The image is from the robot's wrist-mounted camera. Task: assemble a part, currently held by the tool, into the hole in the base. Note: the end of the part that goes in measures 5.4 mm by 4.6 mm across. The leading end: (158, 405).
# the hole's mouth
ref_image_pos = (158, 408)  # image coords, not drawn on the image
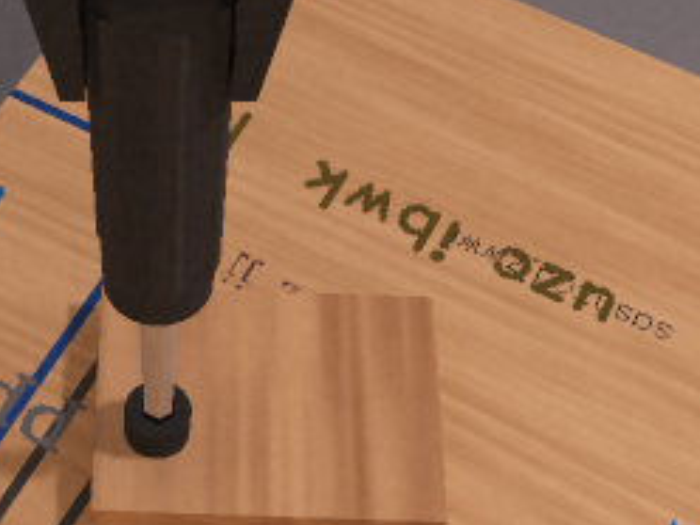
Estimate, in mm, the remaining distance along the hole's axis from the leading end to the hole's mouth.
6.5 mm
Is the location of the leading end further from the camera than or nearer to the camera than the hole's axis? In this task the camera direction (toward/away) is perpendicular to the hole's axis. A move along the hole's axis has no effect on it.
Nearer
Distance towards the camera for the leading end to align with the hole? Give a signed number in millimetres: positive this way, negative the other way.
-3.5
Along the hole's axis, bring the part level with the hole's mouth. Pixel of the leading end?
(157, 425)
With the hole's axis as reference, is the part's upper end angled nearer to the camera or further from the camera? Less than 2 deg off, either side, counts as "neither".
neither
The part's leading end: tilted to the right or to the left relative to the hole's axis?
Right
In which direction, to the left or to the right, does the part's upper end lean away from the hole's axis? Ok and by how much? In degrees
Left, 2 deg
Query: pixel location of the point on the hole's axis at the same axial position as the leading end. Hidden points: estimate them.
(159, 387)
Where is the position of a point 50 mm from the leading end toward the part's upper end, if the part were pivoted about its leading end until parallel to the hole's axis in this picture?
(169, 200)
